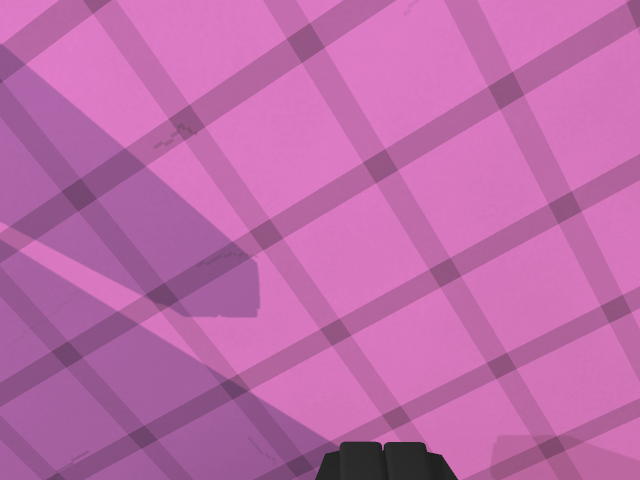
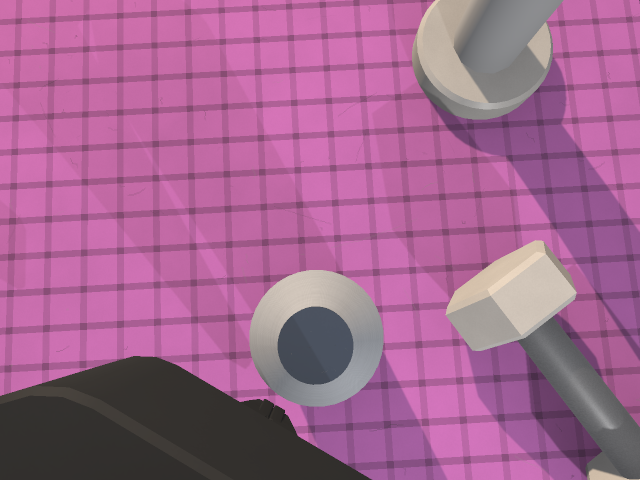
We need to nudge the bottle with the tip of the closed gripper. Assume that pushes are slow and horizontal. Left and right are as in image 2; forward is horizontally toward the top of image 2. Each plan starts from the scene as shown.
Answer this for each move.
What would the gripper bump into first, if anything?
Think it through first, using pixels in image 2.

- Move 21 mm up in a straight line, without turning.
Path of the gripper's tip: (270, 412) to (266, 422)
Height above the table: 20 mm to 41 mm
Nothing is in the way.
Answer: Nothing

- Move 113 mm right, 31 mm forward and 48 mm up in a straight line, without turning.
Path of the gripper's tip: (270, 412) to (490, 371)
Height above the table: 20 mm to 68 mm
After 28 mm, a finger hits the bottle at (288, 400).
Answer: The bottle

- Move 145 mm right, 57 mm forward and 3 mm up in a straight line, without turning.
Path of the gripper's tip: (270, 412) to (515, 314)
Height above the table: 20 mm to 24 mm
After 22 mm, a finger hits the bottle at (288, 400).
Answer: The bottle

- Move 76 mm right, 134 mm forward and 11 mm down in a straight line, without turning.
Path of the gripper's tip: (270, 412) to (392, 194)
Height above the table: 20 mm to 9 mm
After 18 mm, a finger hits the bottle at (288, 399).
Answer: The bottle
